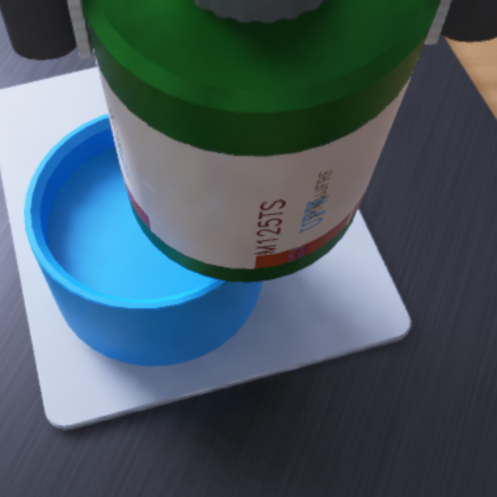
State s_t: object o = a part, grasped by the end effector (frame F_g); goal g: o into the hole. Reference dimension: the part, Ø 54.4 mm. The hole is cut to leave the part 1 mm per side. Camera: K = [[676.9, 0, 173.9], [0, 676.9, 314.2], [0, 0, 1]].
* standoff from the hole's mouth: 13 mm
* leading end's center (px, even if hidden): (243,179)
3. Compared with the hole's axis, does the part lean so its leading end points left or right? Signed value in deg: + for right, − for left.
0
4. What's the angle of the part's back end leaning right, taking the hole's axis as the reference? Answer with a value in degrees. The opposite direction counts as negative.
0
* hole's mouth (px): (146,198)
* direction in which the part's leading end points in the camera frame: [0.06, 0.35, 0.94]
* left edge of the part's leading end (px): (136,185)
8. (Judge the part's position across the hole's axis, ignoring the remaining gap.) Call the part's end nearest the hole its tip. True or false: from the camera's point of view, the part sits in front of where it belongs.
True
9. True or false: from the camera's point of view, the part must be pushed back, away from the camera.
True
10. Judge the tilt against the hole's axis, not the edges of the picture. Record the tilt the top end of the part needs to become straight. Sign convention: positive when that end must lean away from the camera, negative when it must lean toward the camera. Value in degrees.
6°
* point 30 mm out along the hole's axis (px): (134,116)
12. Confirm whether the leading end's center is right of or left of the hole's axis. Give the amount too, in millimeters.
right, 24 mm
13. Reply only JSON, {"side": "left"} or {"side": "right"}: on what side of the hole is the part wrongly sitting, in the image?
{"side": "right"}
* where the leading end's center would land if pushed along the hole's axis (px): (241,212)
